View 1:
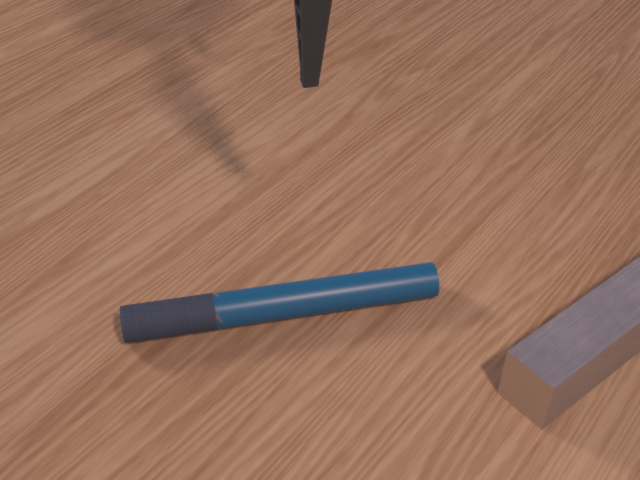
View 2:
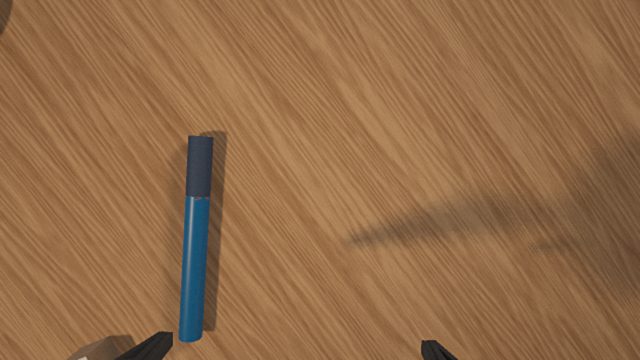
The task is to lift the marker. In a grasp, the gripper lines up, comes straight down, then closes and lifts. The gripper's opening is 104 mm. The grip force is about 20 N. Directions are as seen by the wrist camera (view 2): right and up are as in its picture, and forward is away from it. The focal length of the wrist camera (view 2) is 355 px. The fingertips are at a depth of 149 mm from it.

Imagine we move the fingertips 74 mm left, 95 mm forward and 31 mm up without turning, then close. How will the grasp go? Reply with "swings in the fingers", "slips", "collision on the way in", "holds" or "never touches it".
holds

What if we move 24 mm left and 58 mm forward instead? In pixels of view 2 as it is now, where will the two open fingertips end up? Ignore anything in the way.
(173, 294) and (351, 299)

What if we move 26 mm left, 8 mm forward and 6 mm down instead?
(123, 344) and (357, 352)
